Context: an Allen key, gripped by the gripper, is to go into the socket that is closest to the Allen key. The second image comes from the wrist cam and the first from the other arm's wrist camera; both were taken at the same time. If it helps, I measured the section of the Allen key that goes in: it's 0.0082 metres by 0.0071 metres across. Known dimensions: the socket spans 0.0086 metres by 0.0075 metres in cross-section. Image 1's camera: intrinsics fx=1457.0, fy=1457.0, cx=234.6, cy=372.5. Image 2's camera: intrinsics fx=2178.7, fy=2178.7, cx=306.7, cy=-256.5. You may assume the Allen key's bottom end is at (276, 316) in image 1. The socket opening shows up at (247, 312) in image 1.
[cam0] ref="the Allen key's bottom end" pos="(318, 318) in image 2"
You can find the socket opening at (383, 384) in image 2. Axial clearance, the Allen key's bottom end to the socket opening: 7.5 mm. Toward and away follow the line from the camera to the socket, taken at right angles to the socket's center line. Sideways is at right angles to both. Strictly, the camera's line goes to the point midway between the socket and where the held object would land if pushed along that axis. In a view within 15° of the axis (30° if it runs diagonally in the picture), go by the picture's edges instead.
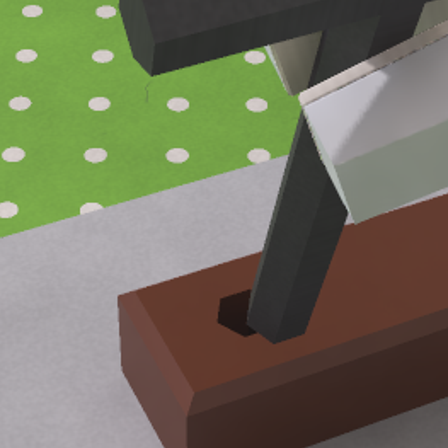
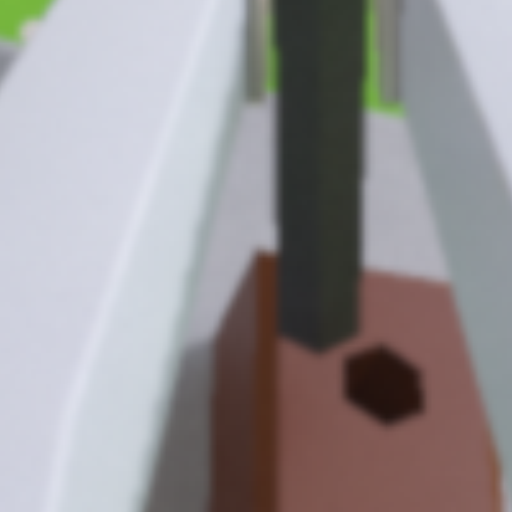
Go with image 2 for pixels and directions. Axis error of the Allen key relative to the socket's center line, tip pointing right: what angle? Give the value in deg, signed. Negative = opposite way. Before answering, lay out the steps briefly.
Tip at (318, 318)
30 mm back along its center line: (319, 81)
If it were straight, that would be at (434, 99)
The difference has a component of 108.2 px left
At about 13.05 px/mm, that's 108.2 / 13.05 = 8.3 mm
Its rear end leans asin(8.3 / 30) = 16° that way, so its tip points right
Final answer: 16
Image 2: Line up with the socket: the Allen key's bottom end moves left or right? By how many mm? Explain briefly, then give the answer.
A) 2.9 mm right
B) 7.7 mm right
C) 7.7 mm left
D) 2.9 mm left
Tip at (318, 318), socket at (383, 384)
Gap along the axis ≈ 7.5 mm
Pushed straight in, it lands at (293, 367)
Its miss has a component of 88.0 px left
Scale that way ≈ 11.49 px/mm
Offset = 88.0 / 11.49 = 7.7 mm
Final answer: B
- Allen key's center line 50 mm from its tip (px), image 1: (357, 62)
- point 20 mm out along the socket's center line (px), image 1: (252, 195)
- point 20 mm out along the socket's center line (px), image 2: (460, 253)
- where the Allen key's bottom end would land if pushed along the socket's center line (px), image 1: (274, 357)
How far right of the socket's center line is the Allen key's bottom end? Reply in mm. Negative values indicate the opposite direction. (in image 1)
3.7
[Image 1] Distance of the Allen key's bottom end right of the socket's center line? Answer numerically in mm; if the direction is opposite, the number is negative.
3.7
